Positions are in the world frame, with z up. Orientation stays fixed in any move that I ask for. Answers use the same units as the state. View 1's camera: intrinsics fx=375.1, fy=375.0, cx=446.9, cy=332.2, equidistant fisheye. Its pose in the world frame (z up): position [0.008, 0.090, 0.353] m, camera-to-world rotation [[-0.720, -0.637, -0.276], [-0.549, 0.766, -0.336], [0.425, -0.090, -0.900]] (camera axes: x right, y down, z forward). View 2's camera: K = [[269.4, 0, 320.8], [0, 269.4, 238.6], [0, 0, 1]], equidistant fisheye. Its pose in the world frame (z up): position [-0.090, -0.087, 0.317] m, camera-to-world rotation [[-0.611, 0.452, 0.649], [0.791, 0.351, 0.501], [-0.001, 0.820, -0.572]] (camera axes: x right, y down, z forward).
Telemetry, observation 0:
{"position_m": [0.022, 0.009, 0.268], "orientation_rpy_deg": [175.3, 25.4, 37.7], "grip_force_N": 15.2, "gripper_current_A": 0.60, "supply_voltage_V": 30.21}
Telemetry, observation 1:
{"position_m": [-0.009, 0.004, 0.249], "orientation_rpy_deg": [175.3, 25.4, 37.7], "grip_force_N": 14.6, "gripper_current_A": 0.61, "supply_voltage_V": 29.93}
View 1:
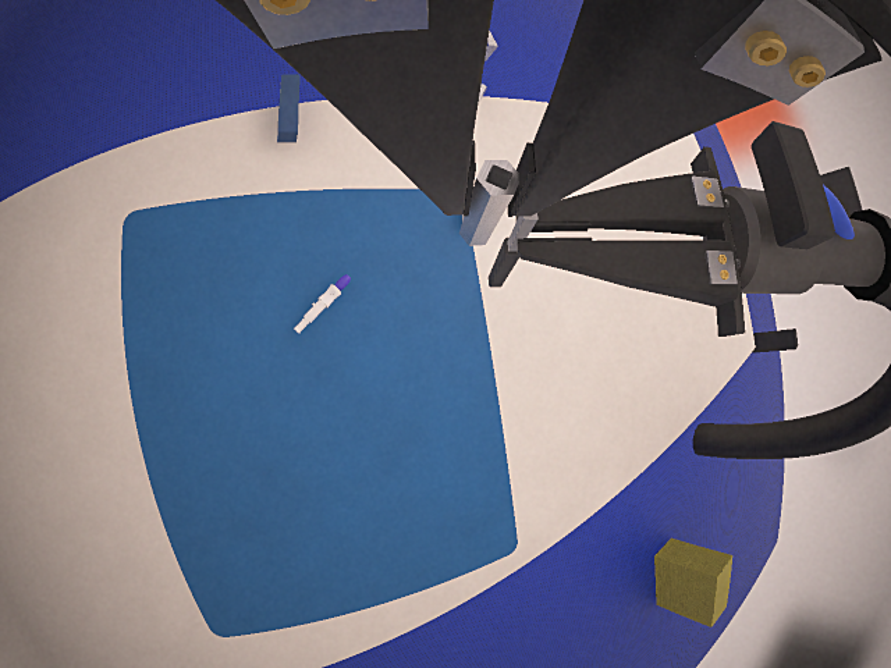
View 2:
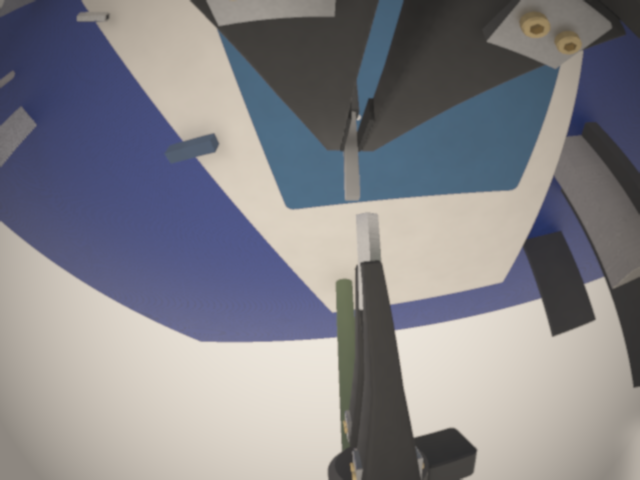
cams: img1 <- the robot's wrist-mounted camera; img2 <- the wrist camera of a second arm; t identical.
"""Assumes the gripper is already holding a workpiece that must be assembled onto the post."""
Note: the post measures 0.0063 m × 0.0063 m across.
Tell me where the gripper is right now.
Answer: [-0.009, 0.004, 0.249]

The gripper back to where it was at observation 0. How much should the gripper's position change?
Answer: [0.031, 0.005, 0.019]

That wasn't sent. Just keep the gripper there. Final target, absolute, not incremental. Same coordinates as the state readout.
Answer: [-0.009, 0.004, 0.249]
